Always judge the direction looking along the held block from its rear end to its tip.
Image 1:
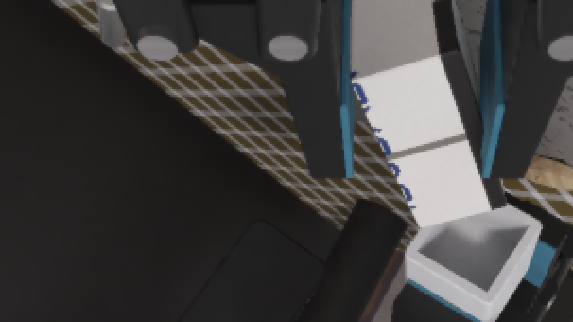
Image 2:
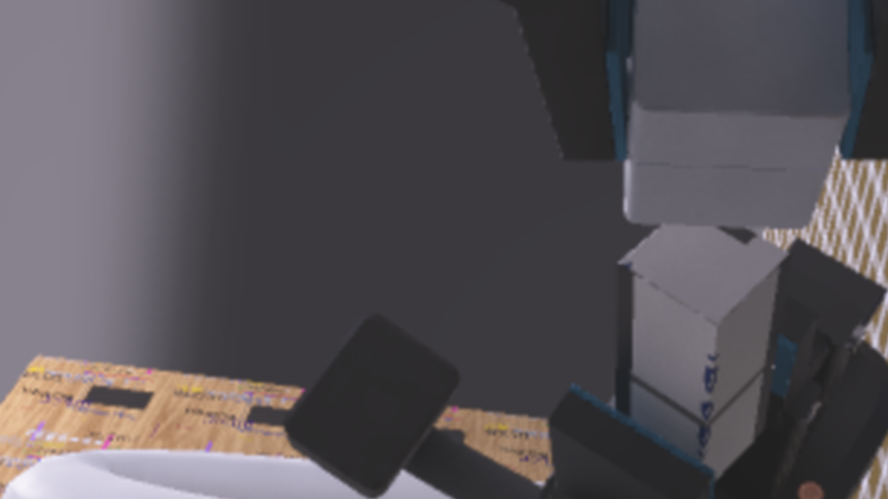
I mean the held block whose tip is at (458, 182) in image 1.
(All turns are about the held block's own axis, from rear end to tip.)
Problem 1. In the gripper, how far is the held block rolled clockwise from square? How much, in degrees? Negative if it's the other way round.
-5.2
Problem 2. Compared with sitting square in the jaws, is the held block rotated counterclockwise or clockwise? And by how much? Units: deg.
Counterclockwise, 5.2°
